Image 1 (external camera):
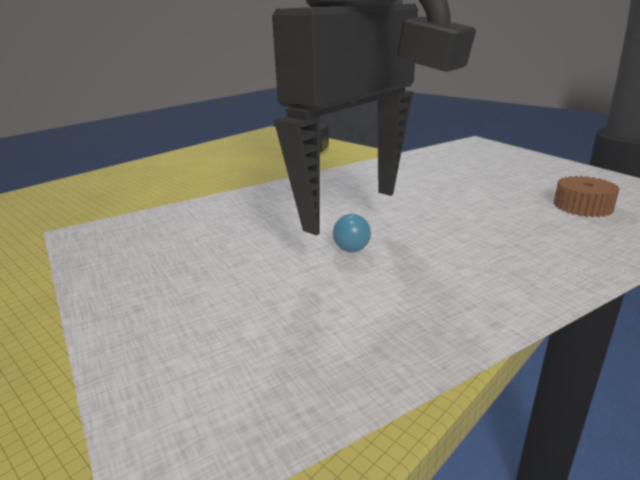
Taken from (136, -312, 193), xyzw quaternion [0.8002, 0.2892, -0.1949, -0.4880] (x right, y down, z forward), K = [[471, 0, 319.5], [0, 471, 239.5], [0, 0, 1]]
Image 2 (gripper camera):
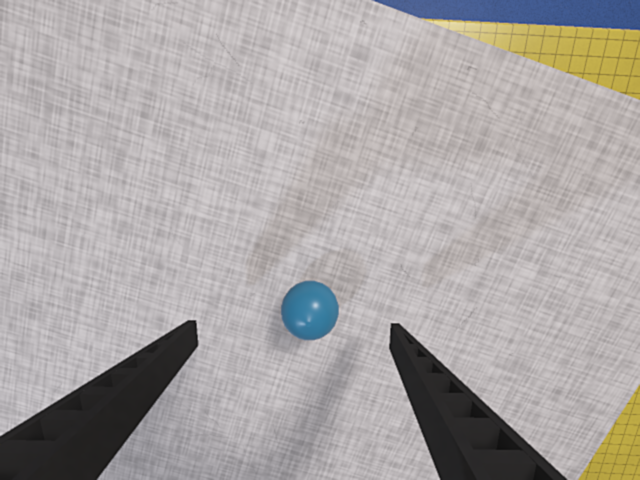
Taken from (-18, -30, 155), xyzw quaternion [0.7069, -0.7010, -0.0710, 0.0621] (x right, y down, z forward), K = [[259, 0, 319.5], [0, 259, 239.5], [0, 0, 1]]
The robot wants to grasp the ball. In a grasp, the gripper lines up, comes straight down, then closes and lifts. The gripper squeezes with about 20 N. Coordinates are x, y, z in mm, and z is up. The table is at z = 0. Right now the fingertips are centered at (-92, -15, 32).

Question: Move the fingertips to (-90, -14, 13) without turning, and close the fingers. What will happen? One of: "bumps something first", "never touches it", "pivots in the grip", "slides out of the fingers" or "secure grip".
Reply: secure grip

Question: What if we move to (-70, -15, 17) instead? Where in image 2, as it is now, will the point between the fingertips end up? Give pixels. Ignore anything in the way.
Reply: (297, 284)

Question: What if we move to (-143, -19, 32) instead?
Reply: (301, 418)

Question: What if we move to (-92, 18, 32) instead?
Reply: (230, 333)

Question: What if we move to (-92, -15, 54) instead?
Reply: (287, 361)

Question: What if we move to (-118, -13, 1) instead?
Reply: (296, 345)

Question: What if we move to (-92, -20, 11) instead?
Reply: (306, 315)

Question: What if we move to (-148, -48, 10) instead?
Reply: (349, 396)
